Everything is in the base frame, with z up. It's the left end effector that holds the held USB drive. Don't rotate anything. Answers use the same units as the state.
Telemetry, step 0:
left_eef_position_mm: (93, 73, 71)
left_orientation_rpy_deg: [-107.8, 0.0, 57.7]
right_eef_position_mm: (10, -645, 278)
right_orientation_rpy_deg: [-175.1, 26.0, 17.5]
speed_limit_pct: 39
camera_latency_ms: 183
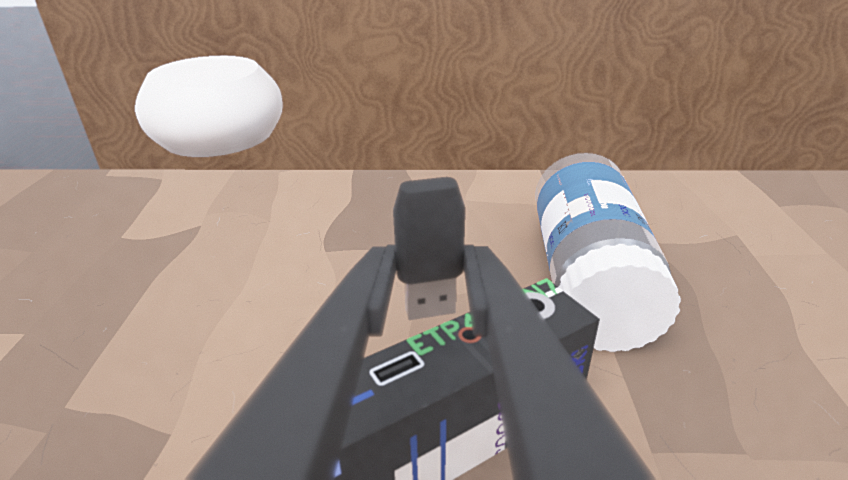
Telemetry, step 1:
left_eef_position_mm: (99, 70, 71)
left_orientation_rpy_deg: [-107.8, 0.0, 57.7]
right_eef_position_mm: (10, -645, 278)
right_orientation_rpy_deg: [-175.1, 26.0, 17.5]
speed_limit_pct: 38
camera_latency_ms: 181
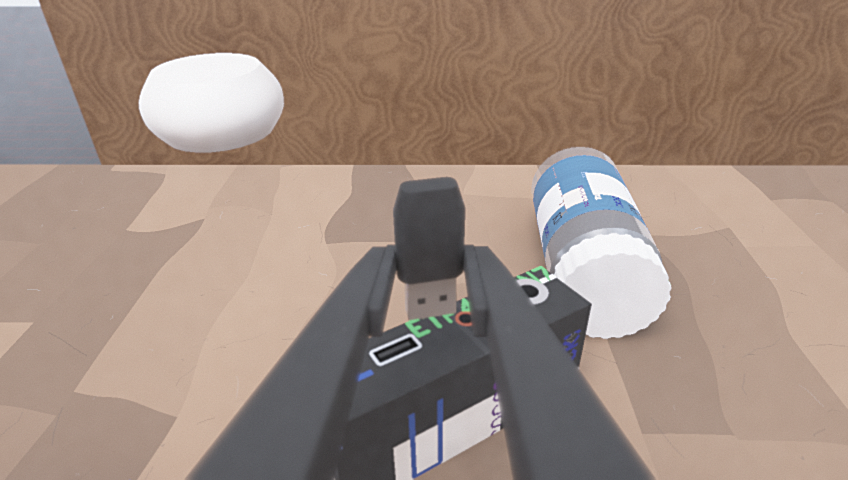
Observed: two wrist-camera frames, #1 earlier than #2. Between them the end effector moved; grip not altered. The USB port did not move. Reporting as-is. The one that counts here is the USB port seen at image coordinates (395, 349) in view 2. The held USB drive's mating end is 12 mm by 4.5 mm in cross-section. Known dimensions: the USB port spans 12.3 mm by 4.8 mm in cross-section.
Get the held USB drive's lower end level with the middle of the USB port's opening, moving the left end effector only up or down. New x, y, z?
(99, 70, 53)

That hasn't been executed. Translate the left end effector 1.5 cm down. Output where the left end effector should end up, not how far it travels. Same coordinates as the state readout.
(99, 70, 56)

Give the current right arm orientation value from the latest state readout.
[-175.1, 26.0, 17.5]
